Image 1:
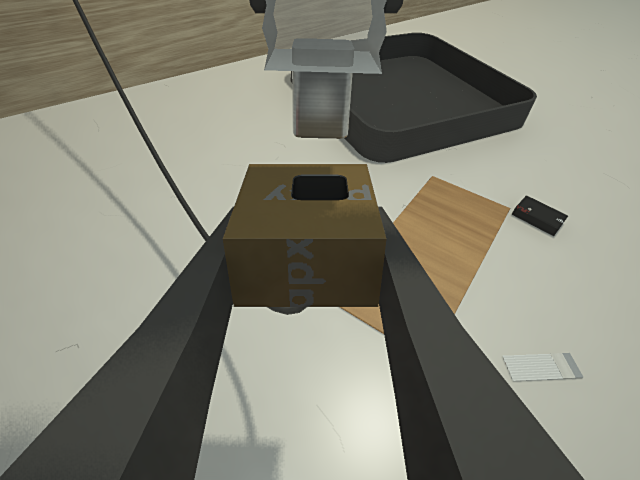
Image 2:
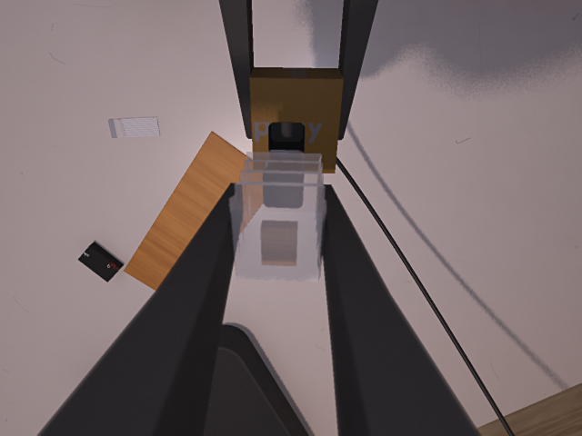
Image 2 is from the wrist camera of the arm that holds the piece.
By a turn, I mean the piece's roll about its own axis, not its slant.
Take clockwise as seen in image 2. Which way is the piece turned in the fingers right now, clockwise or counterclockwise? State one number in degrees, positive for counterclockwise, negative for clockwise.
0
